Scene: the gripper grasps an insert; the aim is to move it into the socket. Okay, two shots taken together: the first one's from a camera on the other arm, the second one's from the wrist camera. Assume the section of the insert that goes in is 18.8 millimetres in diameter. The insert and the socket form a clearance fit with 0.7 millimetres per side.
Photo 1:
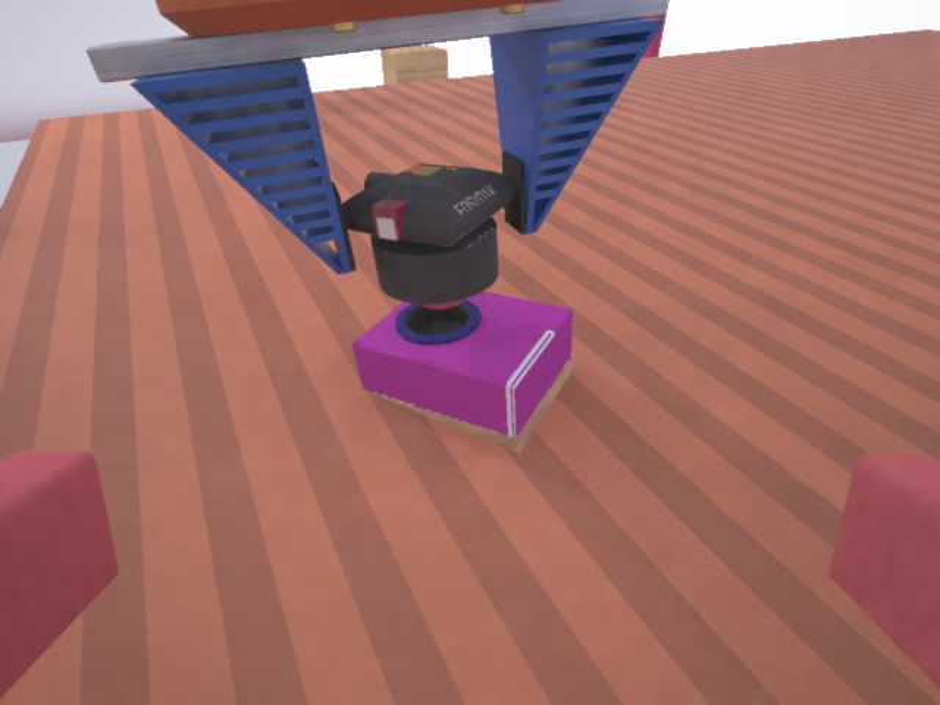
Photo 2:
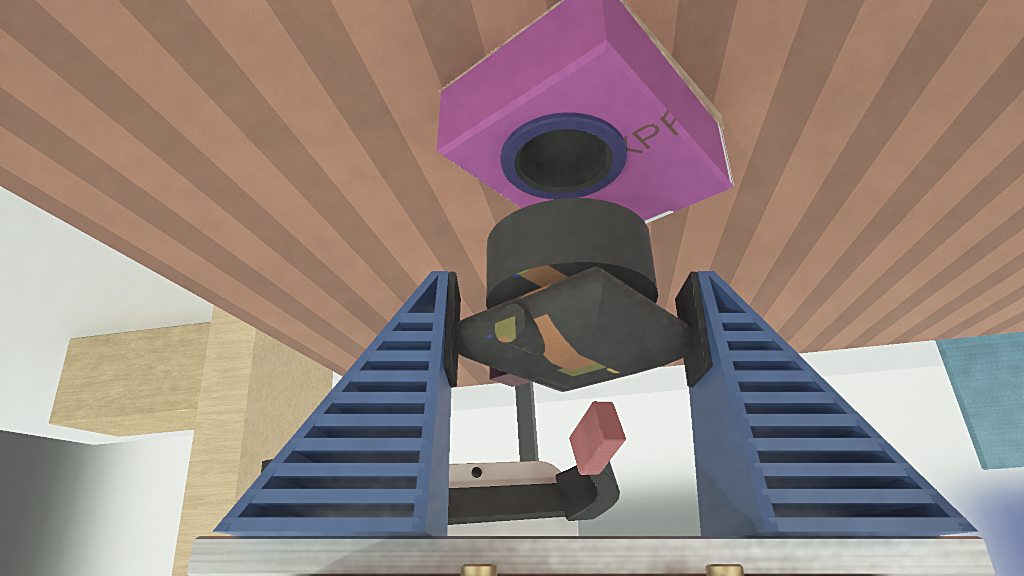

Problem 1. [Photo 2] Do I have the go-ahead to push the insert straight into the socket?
Not yet. Move the insert 0.63 cm towards the camera. Then guide it straight in.
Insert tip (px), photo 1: (441, 297)
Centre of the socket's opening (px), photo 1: (437, 316)
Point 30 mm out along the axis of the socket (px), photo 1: (425, 228)
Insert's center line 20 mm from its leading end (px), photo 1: (434, 234)
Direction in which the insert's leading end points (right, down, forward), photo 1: [0.07, 0.82, 0.56]
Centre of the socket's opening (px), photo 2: (563, 163)
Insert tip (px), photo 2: (565, 217)
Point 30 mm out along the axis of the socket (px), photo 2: (569, 281)
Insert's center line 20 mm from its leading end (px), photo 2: (570, 296)
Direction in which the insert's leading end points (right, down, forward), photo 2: [-0.01, -0.89, 0.46]
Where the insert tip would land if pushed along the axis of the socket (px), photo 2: (563, 181)
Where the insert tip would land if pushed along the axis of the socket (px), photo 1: (444, 325)
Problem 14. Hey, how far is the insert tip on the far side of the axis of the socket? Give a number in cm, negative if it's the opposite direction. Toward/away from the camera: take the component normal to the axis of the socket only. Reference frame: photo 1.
-0.60
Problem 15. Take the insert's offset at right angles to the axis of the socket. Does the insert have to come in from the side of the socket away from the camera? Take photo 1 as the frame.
No
